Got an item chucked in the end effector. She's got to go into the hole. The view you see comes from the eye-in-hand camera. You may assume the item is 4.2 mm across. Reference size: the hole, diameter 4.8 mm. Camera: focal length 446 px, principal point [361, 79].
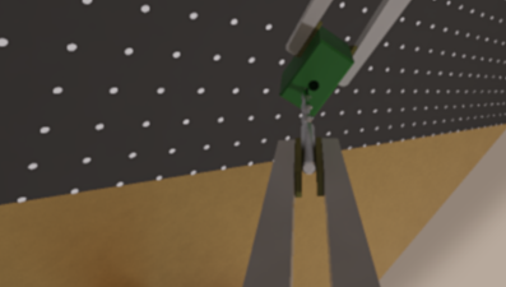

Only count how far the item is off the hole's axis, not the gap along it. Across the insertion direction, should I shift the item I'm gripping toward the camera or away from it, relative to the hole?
I should shift it toward the camera.
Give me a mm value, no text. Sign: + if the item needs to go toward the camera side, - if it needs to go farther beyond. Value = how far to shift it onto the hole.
3
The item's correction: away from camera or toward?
Toward the camera.
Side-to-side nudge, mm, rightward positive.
3 mm
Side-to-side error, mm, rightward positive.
-3 mm
